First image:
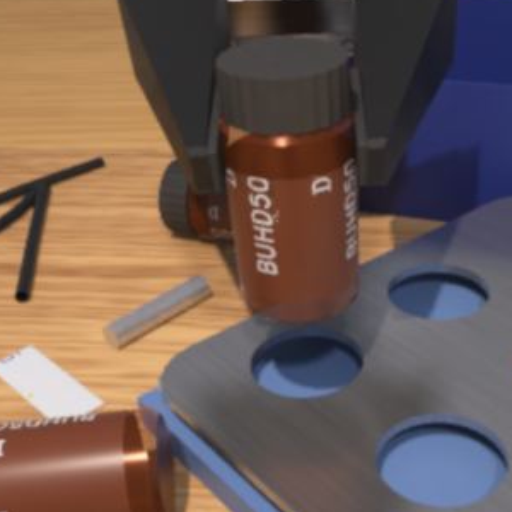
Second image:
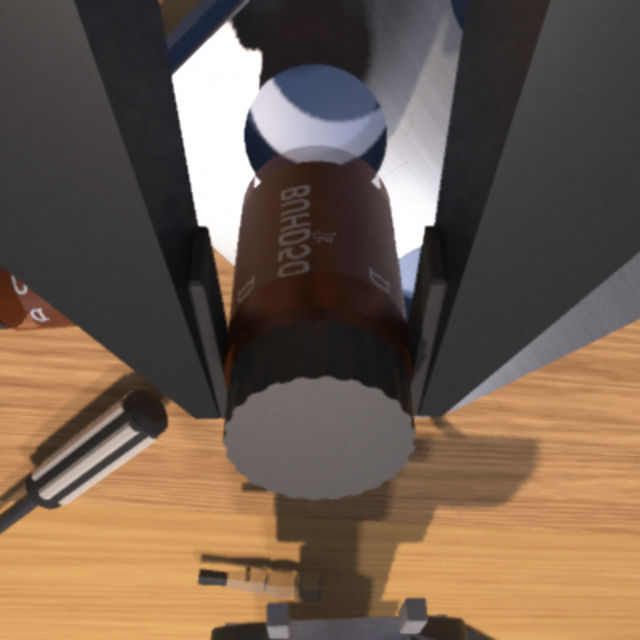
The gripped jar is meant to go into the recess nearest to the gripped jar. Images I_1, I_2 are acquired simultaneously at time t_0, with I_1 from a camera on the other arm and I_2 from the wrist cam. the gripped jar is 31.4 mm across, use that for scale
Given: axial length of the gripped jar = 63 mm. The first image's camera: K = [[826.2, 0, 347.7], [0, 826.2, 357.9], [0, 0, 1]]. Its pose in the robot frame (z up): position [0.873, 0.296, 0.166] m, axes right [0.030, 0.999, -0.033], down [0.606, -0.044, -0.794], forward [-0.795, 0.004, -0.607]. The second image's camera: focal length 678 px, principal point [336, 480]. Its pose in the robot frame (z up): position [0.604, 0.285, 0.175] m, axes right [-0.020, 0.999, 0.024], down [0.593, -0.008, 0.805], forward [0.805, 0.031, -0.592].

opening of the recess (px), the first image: [306, 360]
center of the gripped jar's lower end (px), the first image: [301, 294]
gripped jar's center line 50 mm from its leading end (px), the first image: [286, 112]
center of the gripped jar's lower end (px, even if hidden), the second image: [316, 214]
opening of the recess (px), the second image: [315, 142]
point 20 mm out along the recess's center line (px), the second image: [316, 191]
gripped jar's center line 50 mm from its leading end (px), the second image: [319, 387]
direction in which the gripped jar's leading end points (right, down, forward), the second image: [-0.02, -0.81, 0.59]
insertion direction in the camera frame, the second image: [-0.02, -0.81, 0.59]
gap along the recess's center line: 24.5 mm
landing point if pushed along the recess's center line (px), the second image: [315, 153]
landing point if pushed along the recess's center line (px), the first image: [306, 366]
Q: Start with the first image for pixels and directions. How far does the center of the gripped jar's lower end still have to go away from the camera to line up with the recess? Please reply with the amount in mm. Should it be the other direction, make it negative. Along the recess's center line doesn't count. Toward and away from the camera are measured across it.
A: 2.6
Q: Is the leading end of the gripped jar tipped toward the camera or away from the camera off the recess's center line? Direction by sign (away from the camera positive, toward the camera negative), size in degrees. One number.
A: 0
